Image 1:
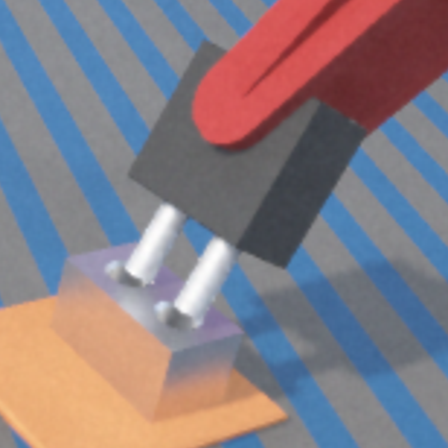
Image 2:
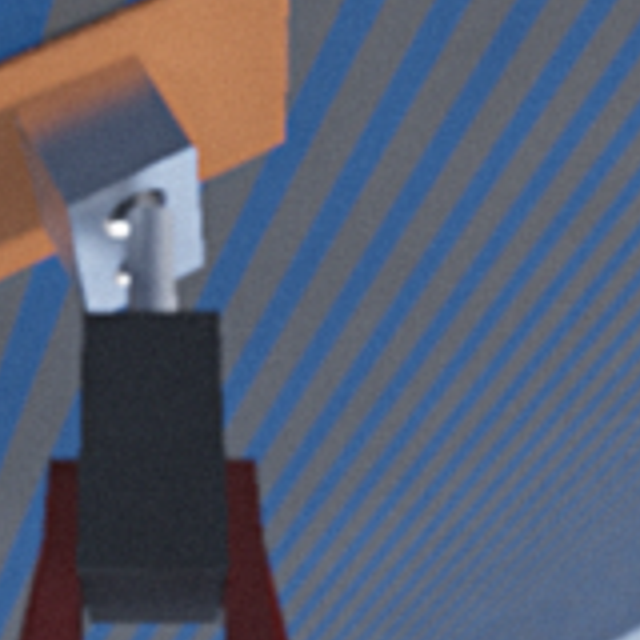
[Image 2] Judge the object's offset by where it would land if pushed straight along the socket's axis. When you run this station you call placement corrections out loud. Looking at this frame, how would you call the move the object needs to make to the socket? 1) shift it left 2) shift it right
1
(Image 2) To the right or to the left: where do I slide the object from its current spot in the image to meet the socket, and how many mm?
To the left, 1 mm
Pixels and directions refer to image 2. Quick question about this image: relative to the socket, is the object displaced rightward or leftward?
It's displaced rightward.
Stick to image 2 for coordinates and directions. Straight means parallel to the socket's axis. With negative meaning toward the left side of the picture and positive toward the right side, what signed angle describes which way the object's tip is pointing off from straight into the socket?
+27°
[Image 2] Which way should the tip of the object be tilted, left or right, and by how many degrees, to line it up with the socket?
Left, 27 degrees
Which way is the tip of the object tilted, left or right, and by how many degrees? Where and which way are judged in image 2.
Right, 27 degrees
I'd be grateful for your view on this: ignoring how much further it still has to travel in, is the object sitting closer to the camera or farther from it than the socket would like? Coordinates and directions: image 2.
closer
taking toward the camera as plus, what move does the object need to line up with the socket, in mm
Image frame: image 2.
-2 mm
